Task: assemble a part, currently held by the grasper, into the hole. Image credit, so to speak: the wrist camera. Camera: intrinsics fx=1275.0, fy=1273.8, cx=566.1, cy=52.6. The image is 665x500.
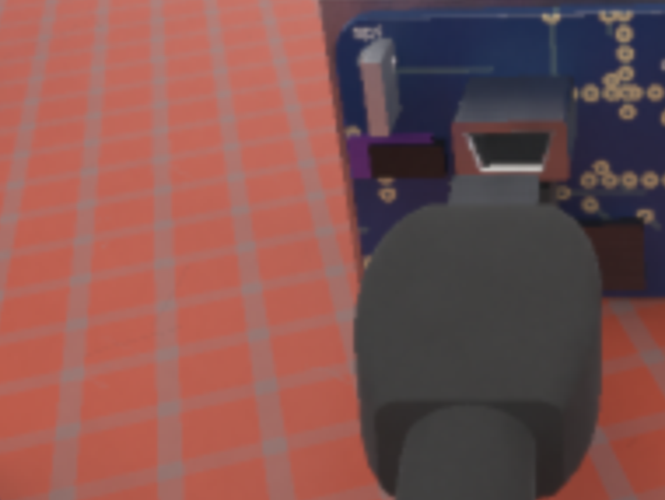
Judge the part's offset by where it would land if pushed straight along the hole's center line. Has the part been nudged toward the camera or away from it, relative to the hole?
Toward it
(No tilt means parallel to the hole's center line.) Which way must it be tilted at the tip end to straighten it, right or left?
right
